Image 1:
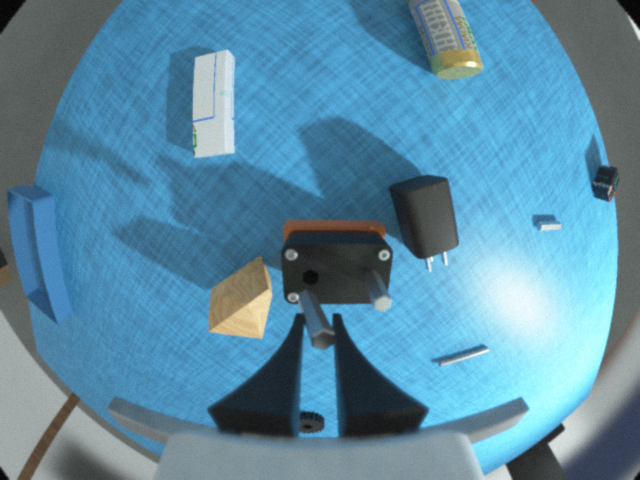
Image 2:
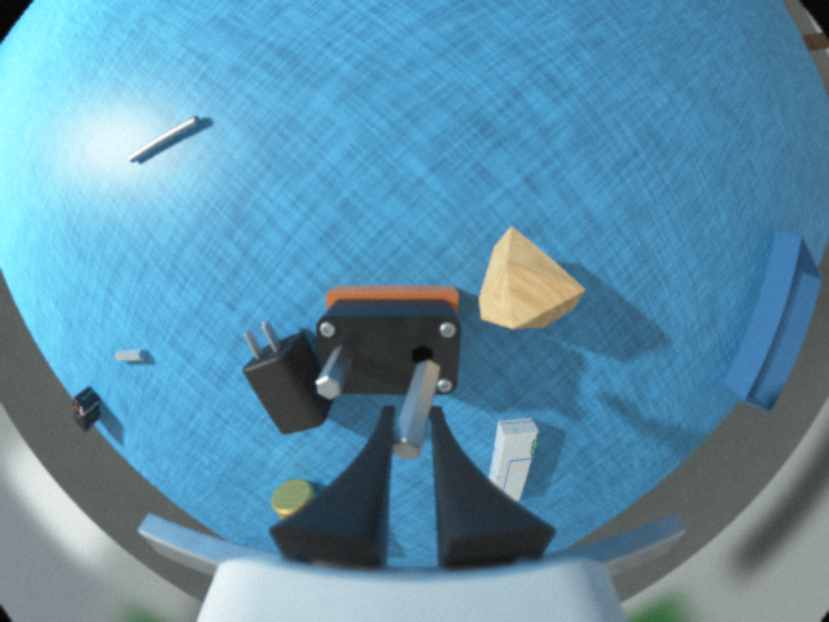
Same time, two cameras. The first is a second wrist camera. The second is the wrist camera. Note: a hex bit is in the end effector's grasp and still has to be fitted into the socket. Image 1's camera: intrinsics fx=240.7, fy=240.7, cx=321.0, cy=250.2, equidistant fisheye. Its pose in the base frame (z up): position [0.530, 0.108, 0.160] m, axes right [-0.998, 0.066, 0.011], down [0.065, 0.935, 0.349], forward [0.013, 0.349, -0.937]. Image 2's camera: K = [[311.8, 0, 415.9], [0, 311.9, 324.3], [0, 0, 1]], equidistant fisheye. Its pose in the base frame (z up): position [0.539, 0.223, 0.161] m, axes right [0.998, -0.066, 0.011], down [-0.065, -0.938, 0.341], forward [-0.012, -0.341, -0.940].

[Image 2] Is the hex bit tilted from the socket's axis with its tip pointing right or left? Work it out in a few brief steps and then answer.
Tip at x=428, y=369
30 mm back along its center line: x=411, y=429
If it were straight, that would be at x=433, y=420
The difference has a component of 23.1 px left
At about 3.54 px/mm, that's 23.1 / 3.54 = 6.5 mm
Its rear end leans asin(6.5 / 30) = 13° that way, so its tip points right
So: right

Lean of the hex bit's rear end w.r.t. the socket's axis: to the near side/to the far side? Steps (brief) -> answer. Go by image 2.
Tip at x=428, y=369
30 mm back along its center line: x=411, y=429
If it were straight, that would be at x=433, y=420
The difference has a component of 10.0 px to the far side
At about 2.73 px/mm, that's 10.0 / 2.73 = 3.7 mm
Its rear end leans asin(3.7 / 30) = 7° that way, so its tip points to the near side
So: far side

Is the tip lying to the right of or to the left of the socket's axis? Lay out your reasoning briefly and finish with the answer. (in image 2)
Tip at x=428, y=369, socket at x=422, y=356
Gap along the axis ≈ 16.8 mm
Pushed straight in, it lands at x=426, y=350
Its miss has a component of 4.8 px right
Scale that way ≈ 2.42 px/mm
Offset = 4.8 / 2.42 = 2.0 mm
So: right

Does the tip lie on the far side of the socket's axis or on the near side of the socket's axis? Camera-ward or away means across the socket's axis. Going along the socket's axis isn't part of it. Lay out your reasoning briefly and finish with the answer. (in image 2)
Image 2: tip at x=428, y=369, socket at x=422, y=356
Image 1: tip at x=305, y=297, socket at x=310, y=277
Let g be the gap along the axis, d the offset away from image 2's camera, and s the offset to the right in image 2
s ≈ 2.0 mm
In image 2 it looks 5.1 mm out along the axis: 0.43 g + 0.9 d - 0.02 s = 5.1
In image 1 it looks 9.9 mm out along the axis: 0.45 g - 0.88 d + 0.15 s = 9.9
Solving: g = 16.8 mm, d = -2.3 mm
So: near side
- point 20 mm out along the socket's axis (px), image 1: x=309, y=297
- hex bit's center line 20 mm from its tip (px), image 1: x=313, y=316
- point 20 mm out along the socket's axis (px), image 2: x=424, y=380
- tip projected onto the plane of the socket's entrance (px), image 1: x=307, y=281

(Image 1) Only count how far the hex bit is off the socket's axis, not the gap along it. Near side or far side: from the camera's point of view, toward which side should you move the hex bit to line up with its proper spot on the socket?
Near side

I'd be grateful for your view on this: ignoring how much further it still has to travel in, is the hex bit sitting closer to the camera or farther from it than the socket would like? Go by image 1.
farther
